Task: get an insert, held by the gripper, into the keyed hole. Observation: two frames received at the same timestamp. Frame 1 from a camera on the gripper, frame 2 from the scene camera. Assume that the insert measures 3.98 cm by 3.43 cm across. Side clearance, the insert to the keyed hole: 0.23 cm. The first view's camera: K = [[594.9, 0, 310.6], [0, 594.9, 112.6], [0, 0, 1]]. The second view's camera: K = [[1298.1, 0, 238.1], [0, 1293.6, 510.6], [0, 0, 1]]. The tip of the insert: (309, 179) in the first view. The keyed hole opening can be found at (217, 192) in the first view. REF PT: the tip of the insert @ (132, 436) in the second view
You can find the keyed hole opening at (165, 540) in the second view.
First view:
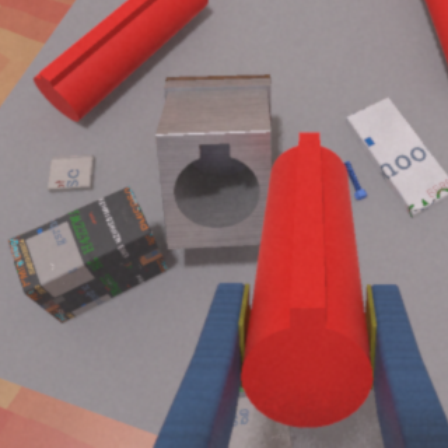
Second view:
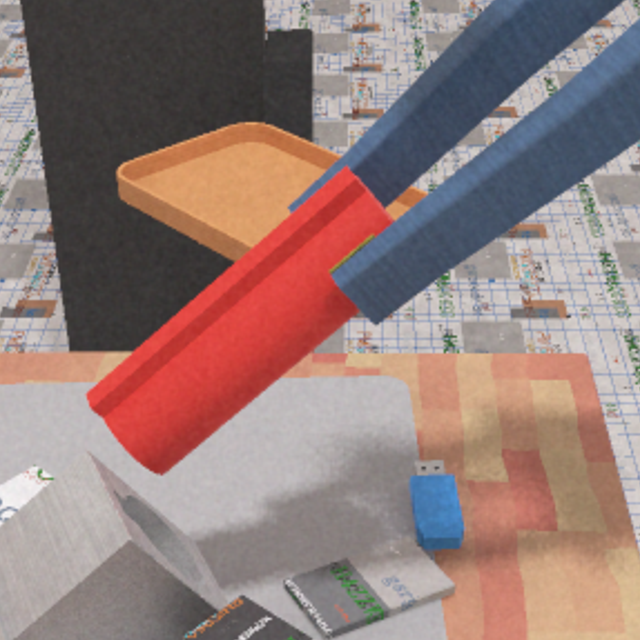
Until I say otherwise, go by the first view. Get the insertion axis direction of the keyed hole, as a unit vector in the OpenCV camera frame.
[-0.10, -0.41, 0.91]

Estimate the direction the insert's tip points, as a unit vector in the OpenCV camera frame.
[0.00, -0.35, 0.94]

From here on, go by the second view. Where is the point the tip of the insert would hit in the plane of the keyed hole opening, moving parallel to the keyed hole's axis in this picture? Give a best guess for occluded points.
(110, 455)

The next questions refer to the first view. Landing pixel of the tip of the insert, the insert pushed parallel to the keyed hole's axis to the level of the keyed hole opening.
(306, 168)

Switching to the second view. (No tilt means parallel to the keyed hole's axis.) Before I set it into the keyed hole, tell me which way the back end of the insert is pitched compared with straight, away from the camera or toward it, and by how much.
Toward the camera by 7°

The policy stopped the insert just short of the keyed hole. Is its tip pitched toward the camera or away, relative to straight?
Its tip is pitched away from the camera.

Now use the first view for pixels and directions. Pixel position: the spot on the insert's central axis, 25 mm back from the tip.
(308, 208)

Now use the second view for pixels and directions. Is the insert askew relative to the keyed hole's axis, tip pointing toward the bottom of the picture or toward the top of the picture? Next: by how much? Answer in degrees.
1° up

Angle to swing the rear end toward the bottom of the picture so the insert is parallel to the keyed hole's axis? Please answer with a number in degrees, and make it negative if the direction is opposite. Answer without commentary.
-1

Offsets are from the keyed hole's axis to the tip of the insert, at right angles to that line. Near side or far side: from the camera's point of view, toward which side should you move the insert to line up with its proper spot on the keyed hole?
Near side

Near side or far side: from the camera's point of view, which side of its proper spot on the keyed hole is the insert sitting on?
Far side

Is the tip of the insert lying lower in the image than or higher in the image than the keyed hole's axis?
higher

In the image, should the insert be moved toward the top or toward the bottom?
Bottom

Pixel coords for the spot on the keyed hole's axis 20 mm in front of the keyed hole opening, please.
(211, 501)

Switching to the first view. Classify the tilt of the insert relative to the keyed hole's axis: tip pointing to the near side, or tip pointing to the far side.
far side

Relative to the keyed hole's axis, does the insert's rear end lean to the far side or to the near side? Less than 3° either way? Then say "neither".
near side
